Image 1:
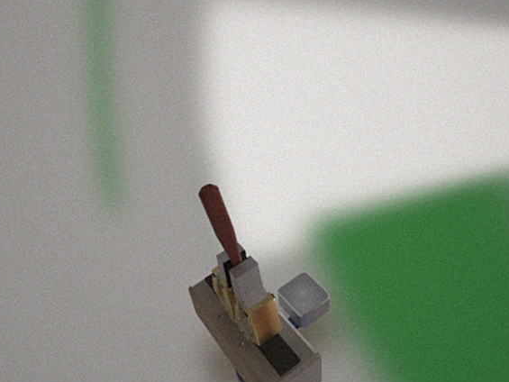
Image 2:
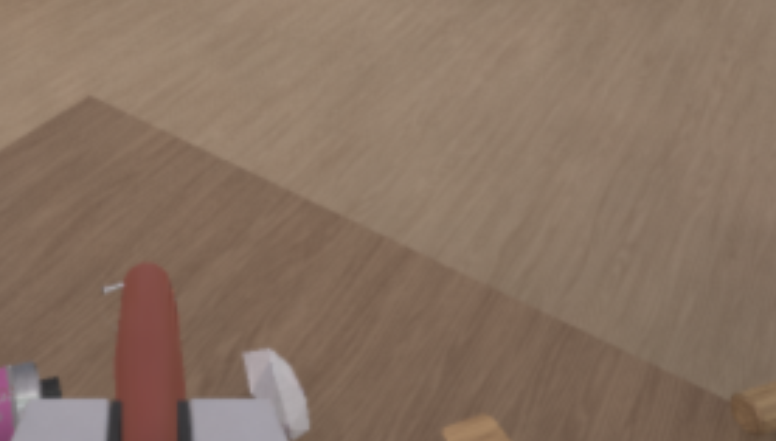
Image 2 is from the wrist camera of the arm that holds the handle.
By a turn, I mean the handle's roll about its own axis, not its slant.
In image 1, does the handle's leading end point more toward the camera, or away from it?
Toward
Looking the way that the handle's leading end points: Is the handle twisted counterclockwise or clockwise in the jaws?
Counterclockwise
